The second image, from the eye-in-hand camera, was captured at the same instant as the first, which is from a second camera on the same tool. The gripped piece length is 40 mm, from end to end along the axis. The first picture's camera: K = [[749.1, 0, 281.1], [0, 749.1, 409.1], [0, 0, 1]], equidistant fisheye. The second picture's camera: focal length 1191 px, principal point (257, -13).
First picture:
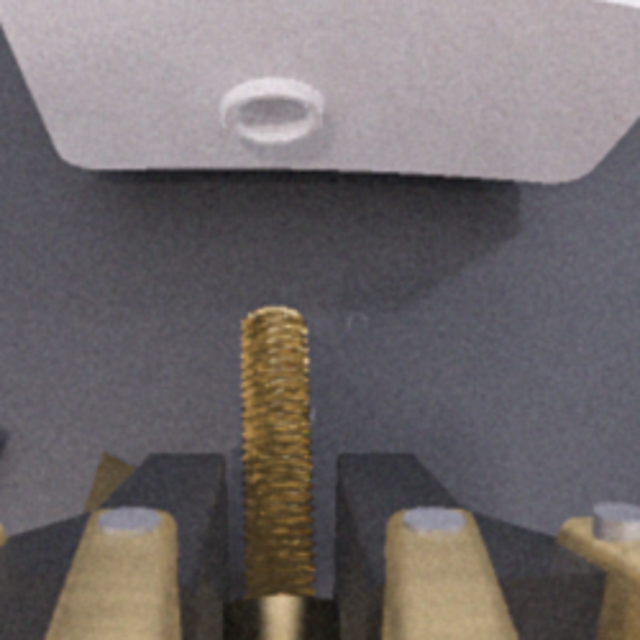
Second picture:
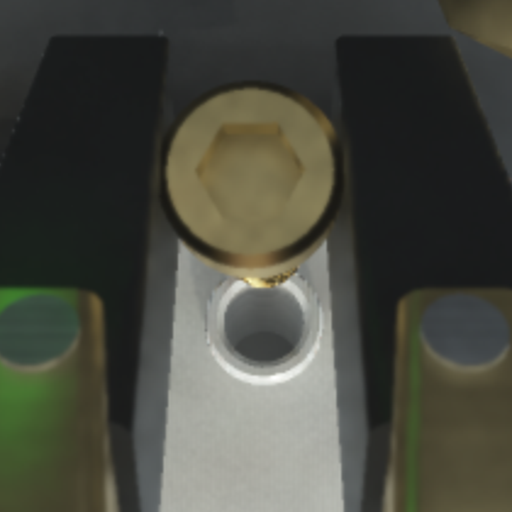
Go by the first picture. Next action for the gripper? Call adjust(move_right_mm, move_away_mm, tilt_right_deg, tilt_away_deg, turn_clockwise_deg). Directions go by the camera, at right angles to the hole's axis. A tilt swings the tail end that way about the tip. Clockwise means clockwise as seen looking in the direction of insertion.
adjust(0.0, 0.9, -1, 12, 0)
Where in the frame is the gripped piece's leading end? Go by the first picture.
(273, 322)
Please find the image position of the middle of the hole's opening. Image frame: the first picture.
(273, 120)
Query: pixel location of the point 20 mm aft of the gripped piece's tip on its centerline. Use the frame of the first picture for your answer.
(277, 483)
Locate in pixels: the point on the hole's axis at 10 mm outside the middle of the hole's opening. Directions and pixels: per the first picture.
(273, 185)
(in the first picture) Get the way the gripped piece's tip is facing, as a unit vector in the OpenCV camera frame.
[-0.03, -0.93, 0.37]
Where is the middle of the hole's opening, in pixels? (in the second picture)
(263, 319)
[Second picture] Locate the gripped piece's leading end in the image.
(263, 246)
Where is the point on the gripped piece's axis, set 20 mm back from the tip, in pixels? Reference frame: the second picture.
(258, 216)
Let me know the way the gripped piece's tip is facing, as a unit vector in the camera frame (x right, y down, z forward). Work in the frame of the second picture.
[0.03, 0.33, 0.94]
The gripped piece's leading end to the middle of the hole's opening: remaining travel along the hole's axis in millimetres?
29 mm
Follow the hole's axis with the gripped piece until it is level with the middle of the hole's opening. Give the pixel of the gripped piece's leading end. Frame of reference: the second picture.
(263, 327)
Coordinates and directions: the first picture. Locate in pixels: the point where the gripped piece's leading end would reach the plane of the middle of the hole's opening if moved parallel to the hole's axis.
(273, 117)
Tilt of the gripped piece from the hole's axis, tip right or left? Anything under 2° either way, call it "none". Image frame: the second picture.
none
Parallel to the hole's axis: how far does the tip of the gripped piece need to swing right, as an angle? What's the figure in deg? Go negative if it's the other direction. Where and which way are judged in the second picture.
-1
